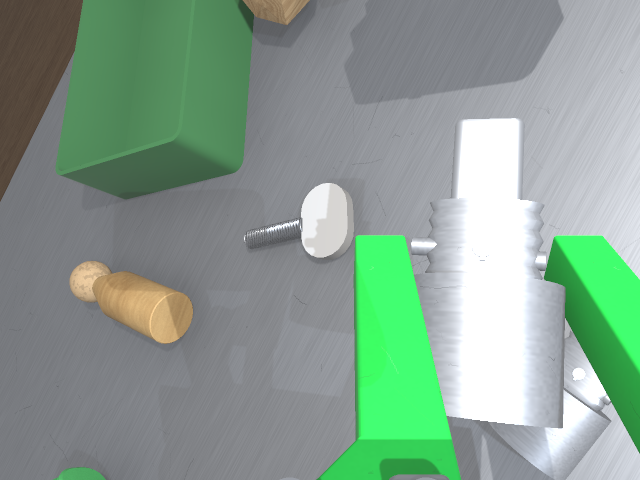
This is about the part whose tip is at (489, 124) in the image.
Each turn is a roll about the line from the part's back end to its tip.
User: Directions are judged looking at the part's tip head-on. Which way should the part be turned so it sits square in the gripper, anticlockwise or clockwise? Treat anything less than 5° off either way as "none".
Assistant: Anticlockwise
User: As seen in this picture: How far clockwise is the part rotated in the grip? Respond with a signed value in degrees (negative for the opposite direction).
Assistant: -17
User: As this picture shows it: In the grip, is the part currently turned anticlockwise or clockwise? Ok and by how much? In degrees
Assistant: Anticlockwise, 17°
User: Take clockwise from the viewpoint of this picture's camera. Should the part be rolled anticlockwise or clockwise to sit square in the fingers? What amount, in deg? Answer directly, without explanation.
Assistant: Clockwise, 17°
